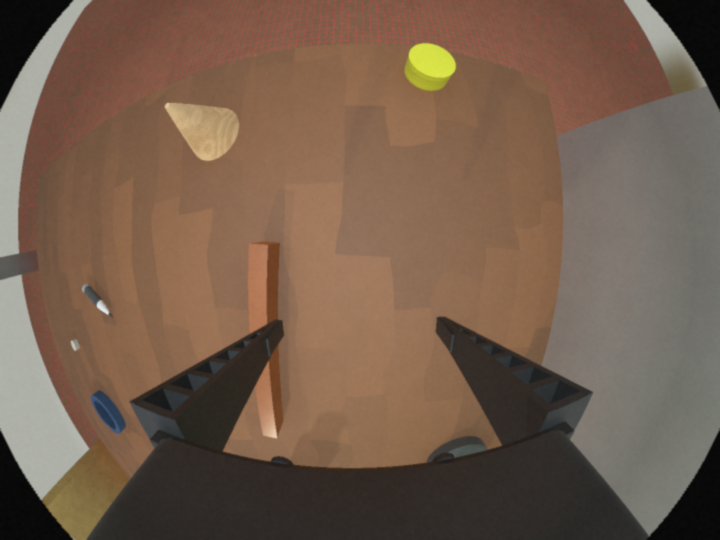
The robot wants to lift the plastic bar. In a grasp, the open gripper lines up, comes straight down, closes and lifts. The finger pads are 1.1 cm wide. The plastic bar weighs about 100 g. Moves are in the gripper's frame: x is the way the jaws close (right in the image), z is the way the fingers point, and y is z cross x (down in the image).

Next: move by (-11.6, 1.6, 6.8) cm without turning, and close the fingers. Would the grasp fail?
No.
